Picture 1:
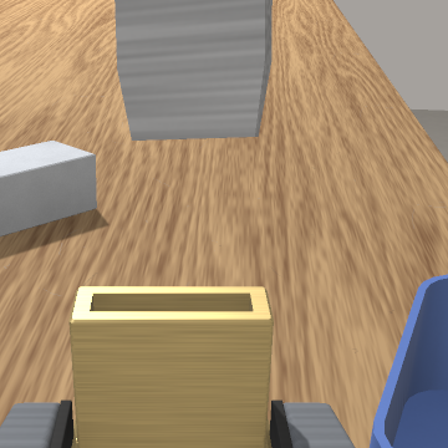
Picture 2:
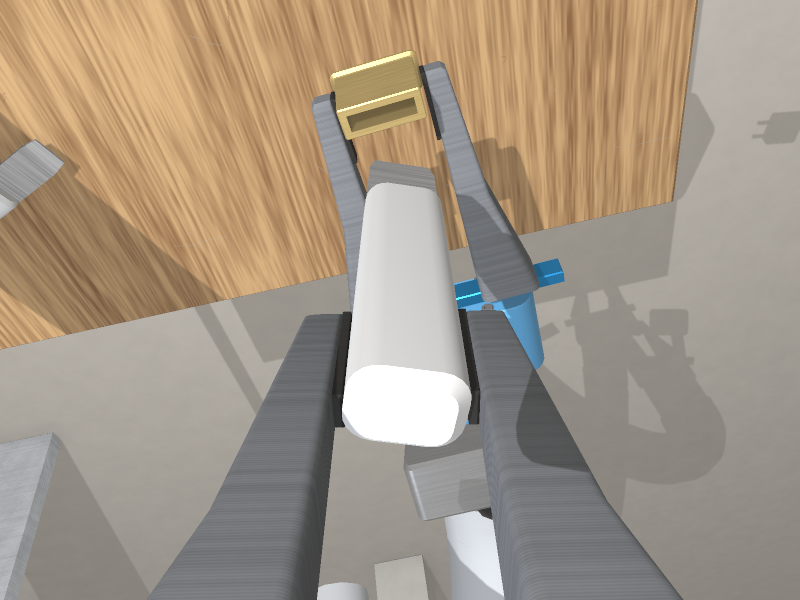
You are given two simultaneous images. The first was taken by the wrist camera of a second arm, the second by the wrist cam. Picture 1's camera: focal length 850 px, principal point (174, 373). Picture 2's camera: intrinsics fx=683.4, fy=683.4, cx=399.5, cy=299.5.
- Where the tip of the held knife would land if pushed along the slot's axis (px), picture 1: (191, 317)
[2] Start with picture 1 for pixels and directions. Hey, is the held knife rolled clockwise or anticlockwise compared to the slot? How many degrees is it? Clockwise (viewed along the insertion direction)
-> Clockwise, 24 deg
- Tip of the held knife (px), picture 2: (401, 165)
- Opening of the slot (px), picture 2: (382, 114)
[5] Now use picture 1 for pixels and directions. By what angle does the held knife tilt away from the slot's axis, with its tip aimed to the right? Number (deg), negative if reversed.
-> +1
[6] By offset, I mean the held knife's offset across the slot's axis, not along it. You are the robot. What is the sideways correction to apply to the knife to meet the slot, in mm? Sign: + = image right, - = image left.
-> -2.6 mm
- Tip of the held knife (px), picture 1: (193, 138)
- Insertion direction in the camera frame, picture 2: [-0.10, -0.70, 0.71]
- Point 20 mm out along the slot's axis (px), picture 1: (171, 152)
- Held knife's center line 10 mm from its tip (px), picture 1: (192, 46)
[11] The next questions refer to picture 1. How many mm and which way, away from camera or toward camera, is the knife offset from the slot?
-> 4.4 mm toward the camera.
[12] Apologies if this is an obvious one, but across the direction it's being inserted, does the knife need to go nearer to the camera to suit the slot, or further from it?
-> further
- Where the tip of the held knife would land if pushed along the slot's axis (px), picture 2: (394, 124)
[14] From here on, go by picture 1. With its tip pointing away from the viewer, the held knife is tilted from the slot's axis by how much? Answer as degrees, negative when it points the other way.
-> -16
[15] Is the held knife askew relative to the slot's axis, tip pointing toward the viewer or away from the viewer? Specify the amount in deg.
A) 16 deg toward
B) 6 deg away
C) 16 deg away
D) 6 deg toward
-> A
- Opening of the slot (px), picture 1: (171, 302)
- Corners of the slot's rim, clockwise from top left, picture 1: (92, 293), (250, 293), (253, 311), (89, 311)
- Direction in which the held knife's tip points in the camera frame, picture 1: [0.02, 0.97, 0.24]
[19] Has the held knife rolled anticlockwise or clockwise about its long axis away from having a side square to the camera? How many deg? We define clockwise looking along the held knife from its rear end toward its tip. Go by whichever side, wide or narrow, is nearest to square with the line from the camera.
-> Clockwise, 23 deg
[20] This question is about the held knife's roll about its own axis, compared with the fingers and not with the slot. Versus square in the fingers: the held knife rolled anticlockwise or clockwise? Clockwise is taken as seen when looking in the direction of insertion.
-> Clockwise
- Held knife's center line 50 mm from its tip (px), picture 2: (402, 237)
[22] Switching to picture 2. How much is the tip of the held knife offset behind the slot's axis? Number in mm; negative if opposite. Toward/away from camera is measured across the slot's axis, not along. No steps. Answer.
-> +4.1
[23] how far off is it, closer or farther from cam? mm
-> farther, 4.1 mm
